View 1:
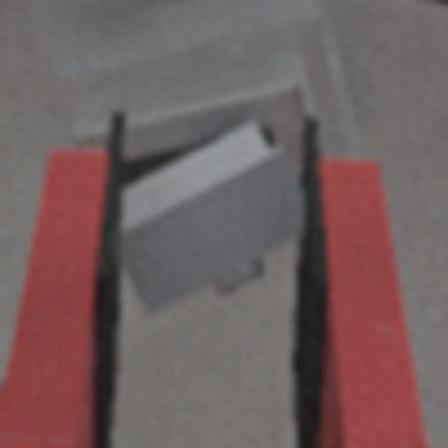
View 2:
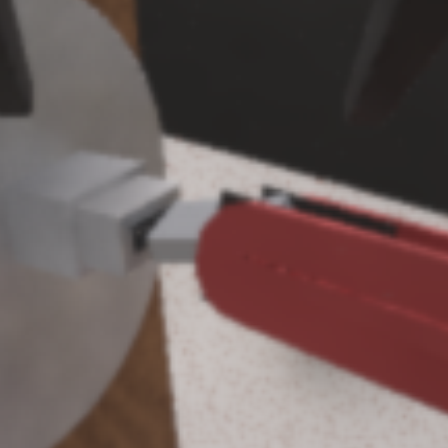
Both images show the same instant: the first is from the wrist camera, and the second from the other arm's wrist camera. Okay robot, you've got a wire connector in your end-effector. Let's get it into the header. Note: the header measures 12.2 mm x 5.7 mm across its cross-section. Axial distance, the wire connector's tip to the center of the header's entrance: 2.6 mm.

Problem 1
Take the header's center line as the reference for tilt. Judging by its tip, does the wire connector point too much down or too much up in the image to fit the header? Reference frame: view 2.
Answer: down
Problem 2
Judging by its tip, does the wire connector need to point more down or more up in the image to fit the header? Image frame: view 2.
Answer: up
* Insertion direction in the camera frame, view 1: [0.11, -0.28, 0.95]
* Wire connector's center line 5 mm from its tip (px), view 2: (188, 231)
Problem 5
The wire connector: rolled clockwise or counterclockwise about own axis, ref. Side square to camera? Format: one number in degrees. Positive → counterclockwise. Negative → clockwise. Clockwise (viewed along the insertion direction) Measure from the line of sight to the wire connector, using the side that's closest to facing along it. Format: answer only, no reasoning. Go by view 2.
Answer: +35
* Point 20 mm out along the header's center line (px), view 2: (243, 249)
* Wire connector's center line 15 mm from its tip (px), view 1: (209, 216)
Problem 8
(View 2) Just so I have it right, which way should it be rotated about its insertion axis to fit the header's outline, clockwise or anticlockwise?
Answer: Clockwise
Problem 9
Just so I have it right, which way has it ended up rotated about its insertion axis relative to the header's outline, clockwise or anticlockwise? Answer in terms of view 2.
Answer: Anticlockwise
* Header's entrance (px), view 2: (153, 229)
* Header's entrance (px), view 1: (202, 177)
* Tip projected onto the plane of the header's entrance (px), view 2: (153, 229)
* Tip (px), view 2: (165, 231)
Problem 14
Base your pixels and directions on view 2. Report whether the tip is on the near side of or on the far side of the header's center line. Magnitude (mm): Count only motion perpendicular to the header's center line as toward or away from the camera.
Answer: 0.0 mm
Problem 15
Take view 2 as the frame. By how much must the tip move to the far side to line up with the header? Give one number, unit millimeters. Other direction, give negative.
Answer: 0.0
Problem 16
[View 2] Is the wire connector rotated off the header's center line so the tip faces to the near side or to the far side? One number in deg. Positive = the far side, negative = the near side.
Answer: -2
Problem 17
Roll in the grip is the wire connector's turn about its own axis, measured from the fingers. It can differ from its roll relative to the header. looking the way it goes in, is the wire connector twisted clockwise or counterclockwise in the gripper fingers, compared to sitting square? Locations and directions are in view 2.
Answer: counterclockwise
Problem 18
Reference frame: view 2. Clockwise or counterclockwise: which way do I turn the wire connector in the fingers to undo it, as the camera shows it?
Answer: clockwise
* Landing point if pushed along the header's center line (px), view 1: (202, 178)
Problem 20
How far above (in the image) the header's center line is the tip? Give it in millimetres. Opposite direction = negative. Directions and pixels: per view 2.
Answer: 0.0
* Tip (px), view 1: (201, 188)
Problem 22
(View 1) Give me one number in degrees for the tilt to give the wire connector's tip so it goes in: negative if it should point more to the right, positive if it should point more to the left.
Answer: -3°
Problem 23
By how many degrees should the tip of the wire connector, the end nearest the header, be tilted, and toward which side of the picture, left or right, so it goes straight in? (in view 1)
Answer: 3° to the right
